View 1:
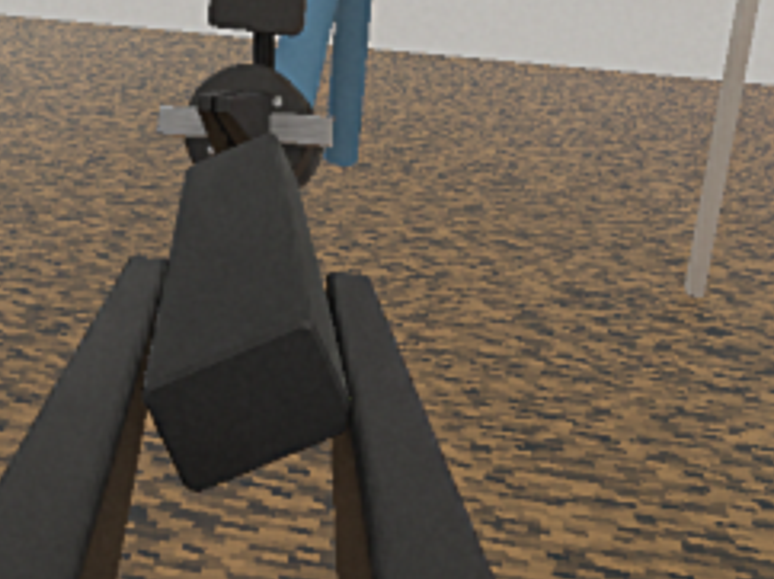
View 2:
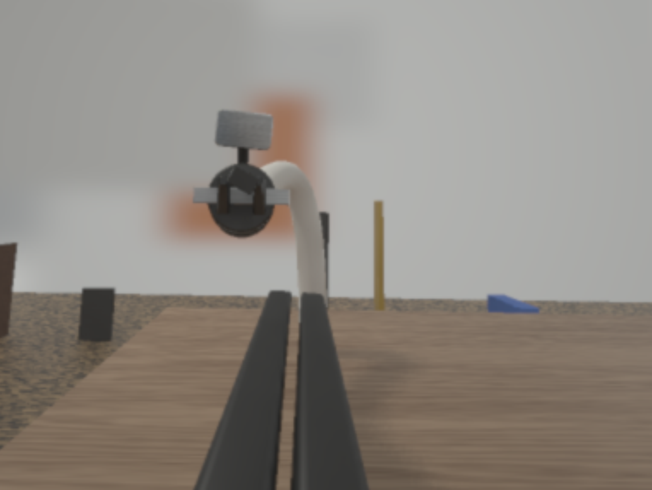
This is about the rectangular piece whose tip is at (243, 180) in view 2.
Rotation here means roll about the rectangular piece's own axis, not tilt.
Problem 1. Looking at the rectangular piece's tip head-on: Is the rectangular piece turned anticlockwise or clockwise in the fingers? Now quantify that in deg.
clockwise, 27°
